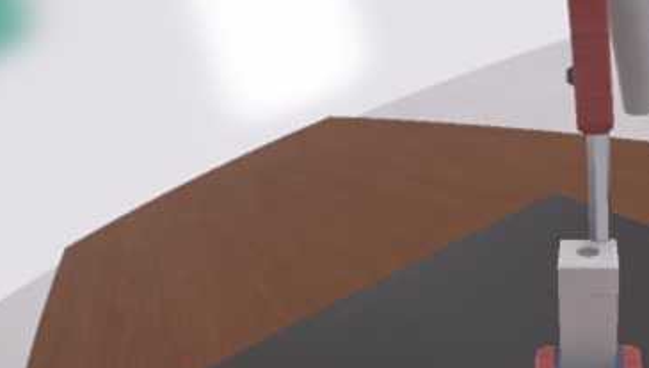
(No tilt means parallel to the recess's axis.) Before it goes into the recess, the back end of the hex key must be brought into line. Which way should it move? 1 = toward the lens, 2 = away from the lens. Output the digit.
1
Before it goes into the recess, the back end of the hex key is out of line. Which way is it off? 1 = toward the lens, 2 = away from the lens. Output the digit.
2
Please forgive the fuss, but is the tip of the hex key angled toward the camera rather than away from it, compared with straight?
Yes
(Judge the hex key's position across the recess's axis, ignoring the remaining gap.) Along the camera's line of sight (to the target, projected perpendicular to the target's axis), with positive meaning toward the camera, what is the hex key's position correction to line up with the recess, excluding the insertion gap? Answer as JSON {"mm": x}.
{"mm": 3.7}
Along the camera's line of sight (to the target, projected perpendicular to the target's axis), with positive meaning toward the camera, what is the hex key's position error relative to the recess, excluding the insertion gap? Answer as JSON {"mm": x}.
{"mm": -3.7}
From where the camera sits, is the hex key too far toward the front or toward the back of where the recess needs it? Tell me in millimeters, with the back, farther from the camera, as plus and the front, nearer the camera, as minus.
+3.7 mm
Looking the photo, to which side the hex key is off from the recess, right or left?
Right
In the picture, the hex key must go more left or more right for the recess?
More left
